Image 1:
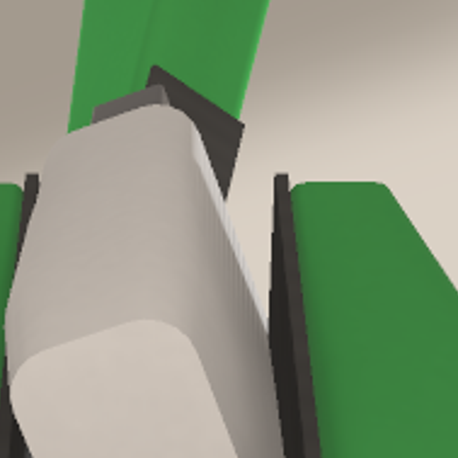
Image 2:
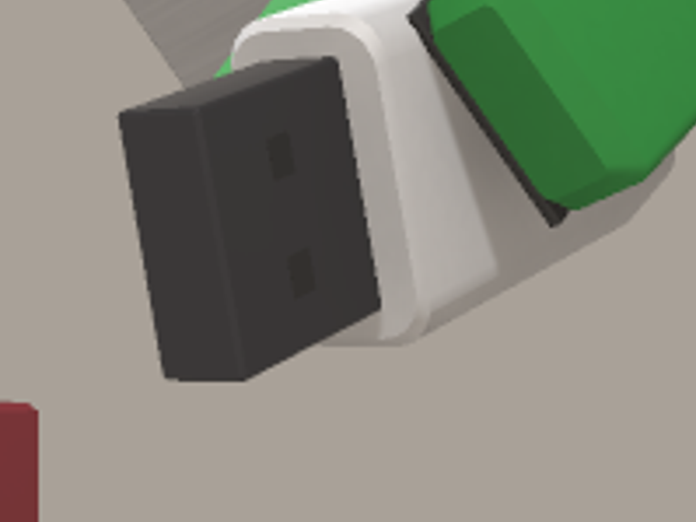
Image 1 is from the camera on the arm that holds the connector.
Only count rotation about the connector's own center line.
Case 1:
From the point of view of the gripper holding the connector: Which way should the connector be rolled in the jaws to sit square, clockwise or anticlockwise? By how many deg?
20 deg clockwise

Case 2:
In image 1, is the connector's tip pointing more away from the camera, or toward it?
away

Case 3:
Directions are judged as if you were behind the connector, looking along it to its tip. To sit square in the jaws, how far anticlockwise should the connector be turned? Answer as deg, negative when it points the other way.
-20

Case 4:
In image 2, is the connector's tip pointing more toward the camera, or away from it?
toward
